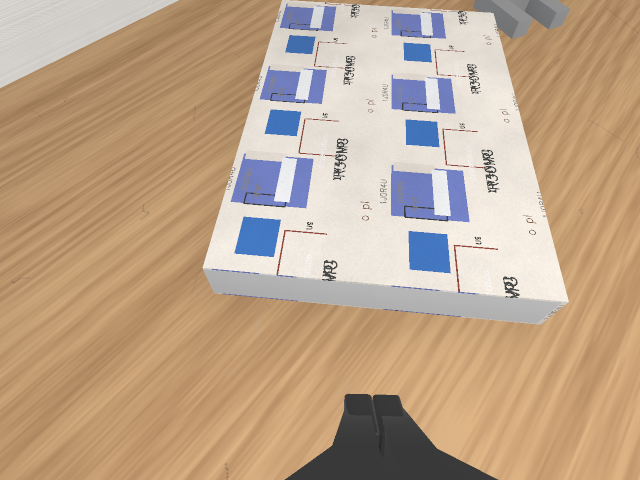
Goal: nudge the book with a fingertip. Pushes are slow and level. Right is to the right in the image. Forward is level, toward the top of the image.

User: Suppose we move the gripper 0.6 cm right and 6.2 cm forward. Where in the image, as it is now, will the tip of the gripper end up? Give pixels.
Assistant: (376, 249)

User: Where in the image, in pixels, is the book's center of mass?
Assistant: (381, 125)

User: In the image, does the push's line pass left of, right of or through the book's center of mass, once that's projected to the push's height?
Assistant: Through it

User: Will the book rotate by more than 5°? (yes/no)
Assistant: no

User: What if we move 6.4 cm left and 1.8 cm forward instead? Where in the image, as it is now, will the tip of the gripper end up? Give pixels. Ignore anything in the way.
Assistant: (187, 353)
